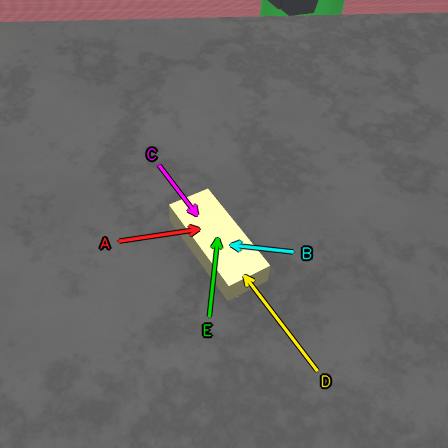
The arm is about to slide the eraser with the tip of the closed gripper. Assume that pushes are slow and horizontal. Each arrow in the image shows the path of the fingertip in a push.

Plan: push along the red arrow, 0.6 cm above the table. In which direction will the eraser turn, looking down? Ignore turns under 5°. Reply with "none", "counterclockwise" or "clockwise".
clockwise
